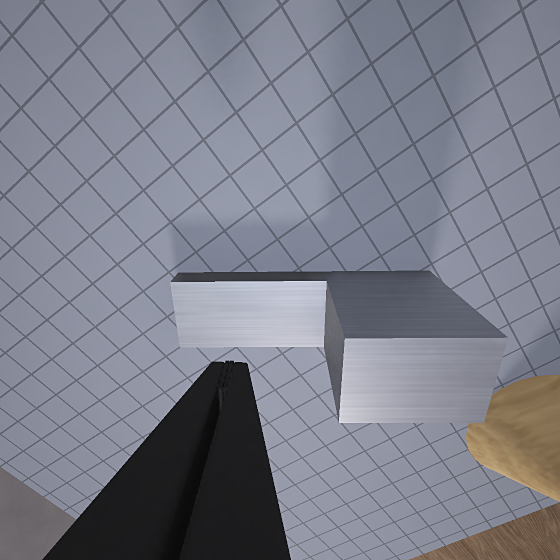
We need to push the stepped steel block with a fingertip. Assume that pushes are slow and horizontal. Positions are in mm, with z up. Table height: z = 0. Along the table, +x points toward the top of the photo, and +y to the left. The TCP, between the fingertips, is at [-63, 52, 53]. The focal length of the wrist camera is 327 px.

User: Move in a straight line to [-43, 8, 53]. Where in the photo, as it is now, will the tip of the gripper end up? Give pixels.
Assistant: [351, 335]

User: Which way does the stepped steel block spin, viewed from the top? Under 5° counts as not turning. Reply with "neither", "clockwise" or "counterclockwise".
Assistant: clockwise

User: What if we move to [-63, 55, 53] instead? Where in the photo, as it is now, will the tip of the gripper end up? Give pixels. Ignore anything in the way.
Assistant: [223, 378]

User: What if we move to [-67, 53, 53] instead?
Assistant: [230, 387]
